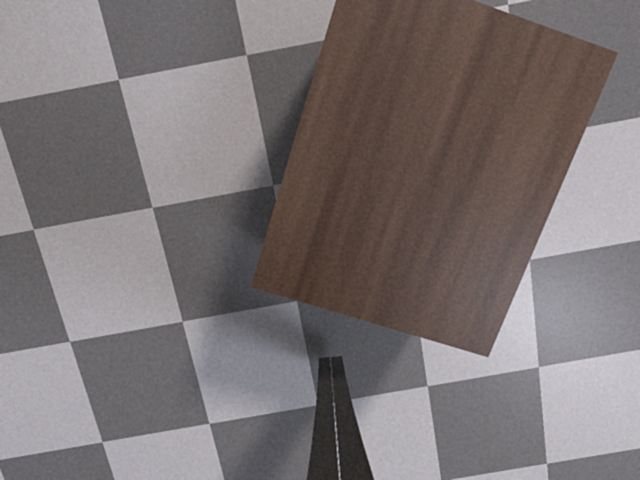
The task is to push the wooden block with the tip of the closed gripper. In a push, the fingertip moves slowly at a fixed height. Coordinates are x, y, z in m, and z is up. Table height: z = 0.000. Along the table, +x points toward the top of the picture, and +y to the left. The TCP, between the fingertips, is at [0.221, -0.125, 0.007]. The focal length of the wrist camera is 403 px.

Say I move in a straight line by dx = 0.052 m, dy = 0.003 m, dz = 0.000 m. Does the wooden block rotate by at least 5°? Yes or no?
Yes

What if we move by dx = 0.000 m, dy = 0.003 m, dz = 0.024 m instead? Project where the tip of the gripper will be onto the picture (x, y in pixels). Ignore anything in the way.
[322, 411]
